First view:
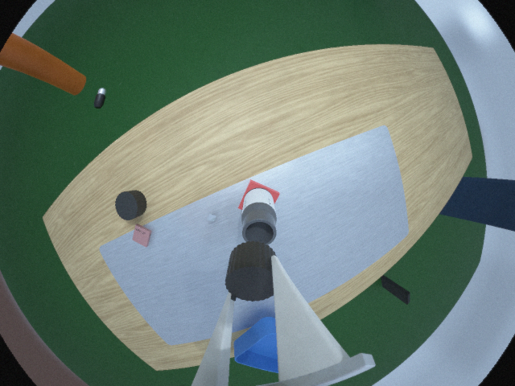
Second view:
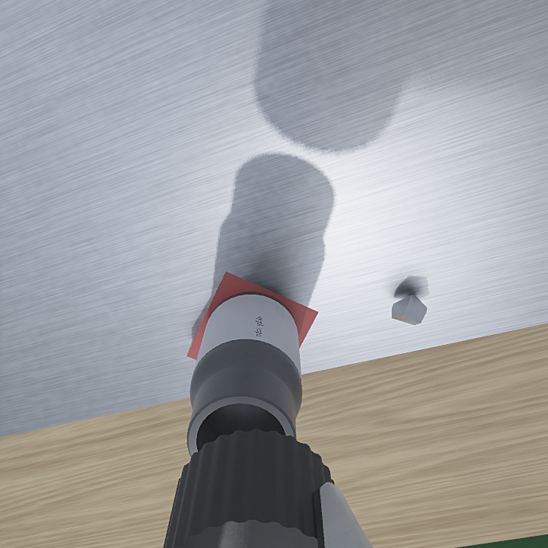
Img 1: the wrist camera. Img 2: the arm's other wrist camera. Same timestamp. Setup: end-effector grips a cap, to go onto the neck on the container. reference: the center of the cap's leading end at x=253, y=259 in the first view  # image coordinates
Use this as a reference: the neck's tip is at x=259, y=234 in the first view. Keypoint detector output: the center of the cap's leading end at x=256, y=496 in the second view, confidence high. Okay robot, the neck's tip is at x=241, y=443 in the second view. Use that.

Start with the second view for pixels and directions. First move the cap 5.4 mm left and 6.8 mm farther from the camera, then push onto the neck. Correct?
Yes. It's already straight, so go ahead.

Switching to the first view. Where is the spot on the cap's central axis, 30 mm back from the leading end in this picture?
x=252, y=284

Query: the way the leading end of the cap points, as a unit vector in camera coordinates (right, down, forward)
[0.00, -0.34, 0.94]

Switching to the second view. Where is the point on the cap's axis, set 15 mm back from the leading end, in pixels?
x=254, y=539

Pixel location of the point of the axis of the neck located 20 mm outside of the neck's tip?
x=237, y=483

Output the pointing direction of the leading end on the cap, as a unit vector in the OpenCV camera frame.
[0.00, -0.34, 0.94]

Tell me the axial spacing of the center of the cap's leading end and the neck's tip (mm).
33.2 mm

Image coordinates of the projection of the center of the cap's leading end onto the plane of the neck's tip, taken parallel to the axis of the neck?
x=259, y=426

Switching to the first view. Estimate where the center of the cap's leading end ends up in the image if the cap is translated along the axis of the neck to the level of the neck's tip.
x=253, y=238

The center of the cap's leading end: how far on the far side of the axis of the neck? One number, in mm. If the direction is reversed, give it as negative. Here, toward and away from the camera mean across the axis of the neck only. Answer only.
6.4

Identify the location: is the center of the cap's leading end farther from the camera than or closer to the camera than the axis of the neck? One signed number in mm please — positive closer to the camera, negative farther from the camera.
-6.4

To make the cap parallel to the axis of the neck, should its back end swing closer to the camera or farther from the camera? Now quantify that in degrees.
Farther, 1 deg
